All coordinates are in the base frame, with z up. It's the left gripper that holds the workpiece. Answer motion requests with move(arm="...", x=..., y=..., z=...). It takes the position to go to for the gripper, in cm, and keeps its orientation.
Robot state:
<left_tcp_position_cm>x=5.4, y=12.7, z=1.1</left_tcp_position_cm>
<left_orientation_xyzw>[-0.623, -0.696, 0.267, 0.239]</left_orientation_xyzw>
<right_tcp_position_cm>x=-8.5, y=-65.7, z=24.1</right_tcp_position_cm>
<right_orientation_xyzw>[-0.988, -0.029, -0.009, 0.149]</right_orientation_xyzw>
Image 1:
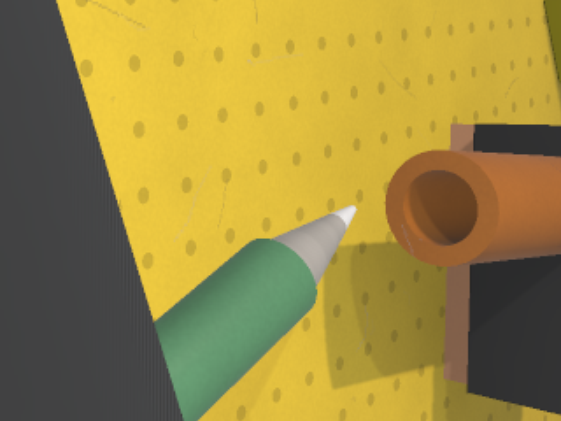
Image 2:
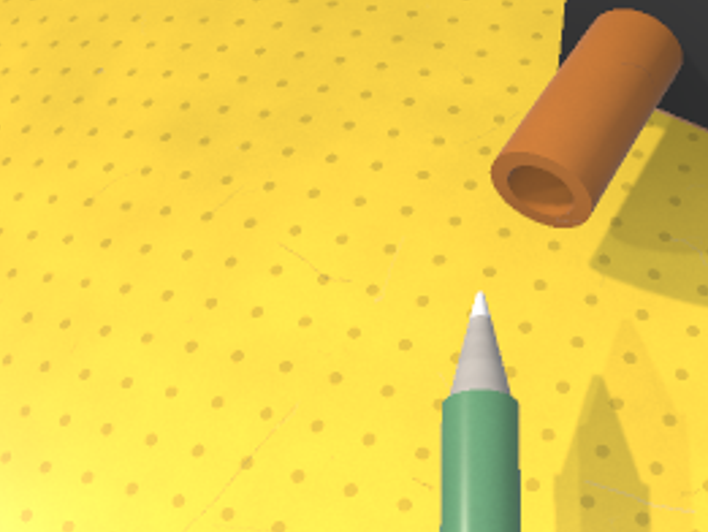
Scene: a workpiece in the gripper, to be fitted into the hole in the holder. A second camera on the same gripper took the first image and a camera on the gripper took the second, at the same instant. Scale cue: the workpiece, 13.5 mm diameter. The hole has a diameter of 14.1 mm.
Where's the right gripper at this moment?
x=-8.5, y=-65.7, z=24.1
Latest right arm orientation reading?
[-0.988, -0.029, -0.009, 0.149]
